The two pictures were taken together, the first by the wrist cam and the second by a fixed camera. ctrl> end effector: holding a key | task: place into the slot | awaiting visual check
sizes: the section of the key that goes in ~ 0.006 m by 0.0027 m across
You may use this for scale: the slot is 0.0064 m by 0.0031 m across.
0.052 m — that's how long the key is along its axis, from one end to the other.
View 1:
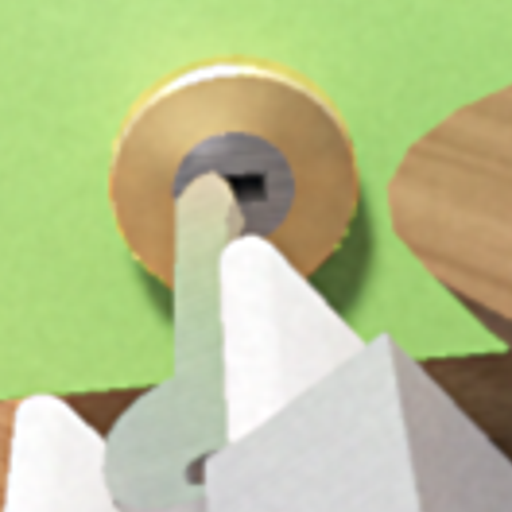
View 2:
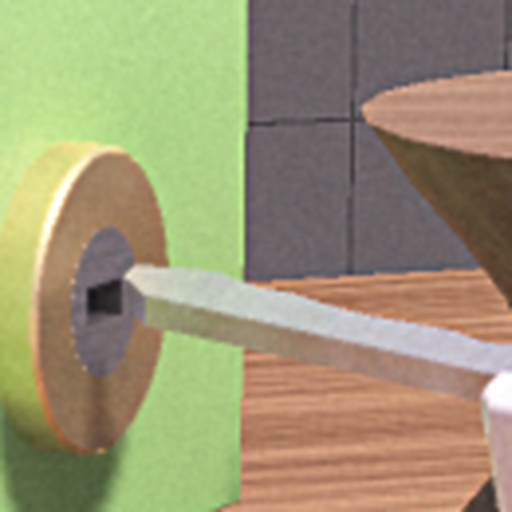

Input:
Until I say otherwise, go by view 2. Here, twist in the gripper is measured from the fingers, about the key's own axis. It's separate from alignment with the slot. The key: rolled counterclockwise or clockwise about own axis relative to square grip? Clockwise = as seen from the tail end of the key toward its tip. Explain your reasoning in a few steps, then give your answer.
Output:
Across its tip, its midline runs from (129, 271) to (129, 301)
Square in the fingers, that would run from (126, 274) to (132, 299)
So it's rolled about 17° clockwise
Answer: Clockwise
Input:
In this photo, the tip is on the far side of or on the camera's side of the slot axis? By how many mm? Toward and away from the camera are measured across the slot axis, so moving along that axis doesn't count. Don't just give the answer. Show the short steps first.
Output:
View 2: tip at (129, 286), slot at (104, 301)
View 1: tip at (210, 187), slot at (233, 189)
Let g be the gap along the axis, d the offset away from view 2's camera, and s the offset downward in view 2
s ≈ -1.4 mm
In view 2 it looks 1.9 mm out along the axis: 0.9 g + 0.44 d = 1.9
In view 1 it looks -2.3 mm across the axis (right is positive): 0.99 d - 0.14 s = -2.3
Solving: g = 3.3 mm, d = -2.5 mm
Answer: 2.5 mm to the camera's side
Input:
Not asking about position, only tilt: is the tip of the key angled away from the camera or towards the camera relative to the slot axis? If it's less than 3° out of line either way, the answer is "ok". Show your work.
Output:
If it were straight, the key would be seen about 64° from end-on
It's seen about 65° from end-on
Its tail end leans 65 - 64 = 1° away from the camera, so its tip points towards the camera
Answer: ok
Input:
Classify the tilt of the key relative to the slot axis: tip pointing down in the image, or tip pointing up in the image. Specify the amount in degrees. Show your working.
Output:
Tip at (129, 286)
30 mm back along its center line: (469, 363)
If it were straight, that would be at (474, 318)
The difference has a component of 45.8 px down in the image
At about 12.98 px/mm, that's 45.8 / 12.98 = 3.5 mm
Its tail end leans asin(3.5 / 30) = 7° that way, so its tip points up in the image
Answer: 7° up
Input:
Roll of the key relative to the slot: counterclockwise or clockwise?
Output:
Counterclockwise
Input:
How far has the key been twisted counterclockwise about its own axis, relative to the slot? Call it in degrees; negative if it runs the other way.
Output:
17
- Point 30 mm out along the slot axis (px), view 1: (241, 318)
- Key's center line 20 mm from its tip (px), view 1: (212, 293)
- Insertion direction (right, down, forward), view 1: [0.03, -0.47, 0.88]
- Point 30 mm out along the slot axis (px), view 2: (445, 333)
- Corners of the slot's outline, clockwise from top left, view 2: (86, 288), (121, 276), (121, 315), (86, 327)
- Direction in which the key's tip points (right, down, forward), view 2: [-0.89, -0.26, 0.37]
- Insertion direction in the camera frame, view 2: [-0.90, -0.15, 0.41]
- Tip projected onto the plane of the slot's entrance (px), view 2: (92, 283)
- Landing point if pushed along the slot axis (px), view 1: (209, 174)
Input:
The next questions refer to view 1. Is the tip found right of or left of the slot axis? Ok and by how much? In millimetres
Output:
2.3 mm left
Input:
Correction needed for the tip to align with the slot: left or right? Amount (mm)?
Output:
2.3 mm right
